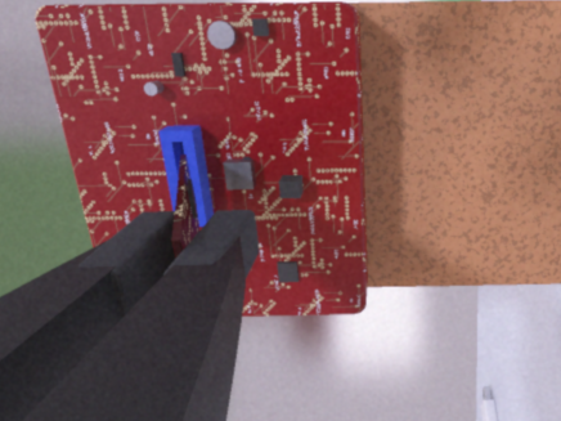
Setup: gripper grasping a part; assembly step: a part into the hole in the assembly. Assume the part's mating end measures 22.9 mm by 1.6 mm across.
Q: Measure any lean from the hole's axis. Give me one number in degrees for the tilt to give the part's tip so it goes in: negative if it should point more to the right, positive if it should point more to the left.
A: -19°

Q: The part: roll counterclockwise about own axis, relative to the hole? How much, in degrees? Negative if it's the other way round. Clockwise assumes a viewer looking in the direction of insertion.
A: 0

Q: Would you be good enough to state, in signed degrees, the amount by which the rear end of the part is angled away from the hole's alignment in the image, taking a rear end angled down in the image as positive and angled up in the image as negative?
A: +5°

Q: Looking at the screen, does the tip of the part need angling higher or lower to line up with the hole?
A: Lower

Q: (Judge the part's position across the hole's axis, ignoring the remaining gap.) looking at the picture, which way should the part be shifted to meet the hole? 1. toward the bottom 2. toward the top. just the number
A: 2

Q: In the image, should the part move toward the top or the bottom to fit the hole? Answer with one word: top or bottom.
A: top
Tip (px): [190, 190]
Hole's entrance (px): [183, 180]
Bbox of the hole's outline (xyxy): [171, 141, 195, 217]
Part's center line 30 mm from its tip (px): [188, 240]
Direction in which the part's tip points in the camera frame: [-0.34, -0.41, 0.85]
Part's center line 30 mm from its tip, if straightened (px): [143, 233]
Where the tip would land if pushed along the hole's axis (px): [195, 185]
